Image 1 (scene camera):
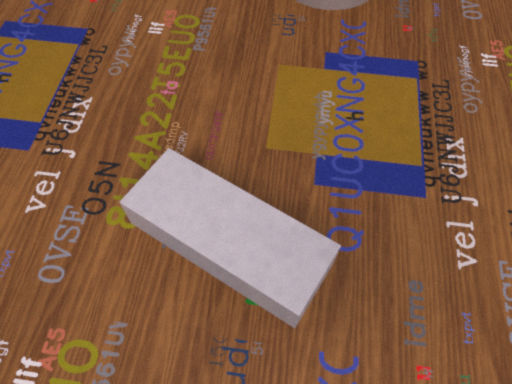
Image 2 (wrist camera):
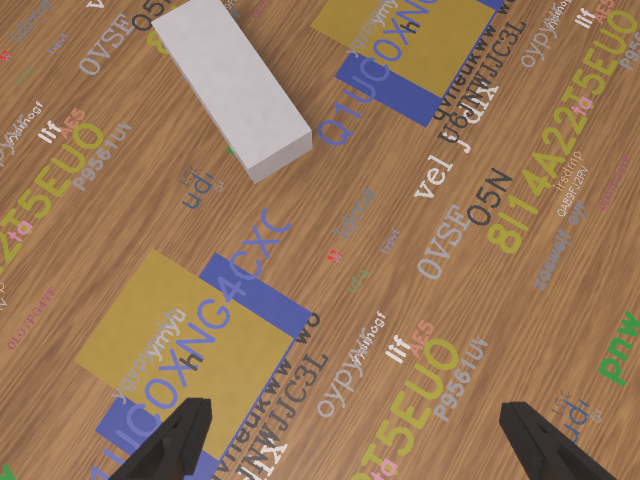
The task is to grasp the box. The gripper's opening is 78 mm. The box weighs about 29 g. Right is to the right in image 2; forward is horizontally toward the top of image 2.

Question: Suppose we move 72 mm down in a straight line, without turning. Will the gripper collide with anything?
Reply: No.
